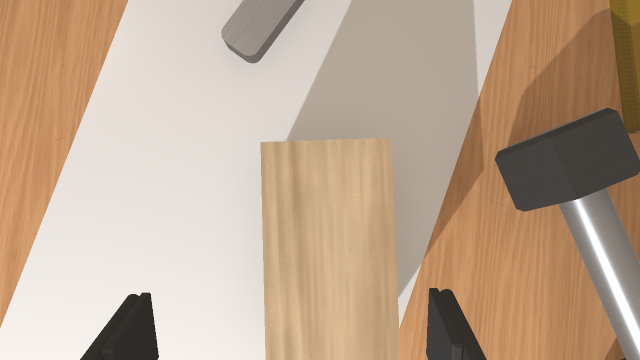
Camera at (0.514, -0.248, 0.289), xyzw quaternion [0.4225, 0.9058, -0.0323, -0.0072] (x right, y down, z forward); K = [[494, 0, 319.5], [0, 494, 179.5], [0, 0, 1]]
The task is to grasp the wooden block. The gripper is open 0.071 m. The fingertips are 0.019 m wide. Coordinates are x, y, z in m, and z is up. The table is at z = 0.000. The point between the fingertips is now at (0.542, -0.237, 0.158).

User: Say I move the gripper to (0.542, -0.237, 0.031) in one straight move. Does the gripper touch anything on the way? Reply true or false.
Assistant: true

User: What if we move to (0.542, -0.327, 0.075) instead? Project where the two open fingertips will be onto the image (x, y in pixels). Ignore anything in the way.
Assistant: (67, 146) and (228, 143)

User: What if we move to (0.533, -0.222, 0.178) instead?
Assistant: (198, 356) and (521, 351)

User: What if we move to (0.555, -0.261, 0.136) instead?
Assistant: (93, 288) and (324, 285)

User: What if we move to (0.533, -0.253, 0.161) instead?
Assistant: (127, 260) and (403, 255)

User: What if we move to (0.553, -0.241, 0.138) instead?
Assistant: (142, 327) and (377, 323)

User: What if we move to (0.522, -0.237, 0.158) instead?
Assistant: (205, 265) and (475, 261)
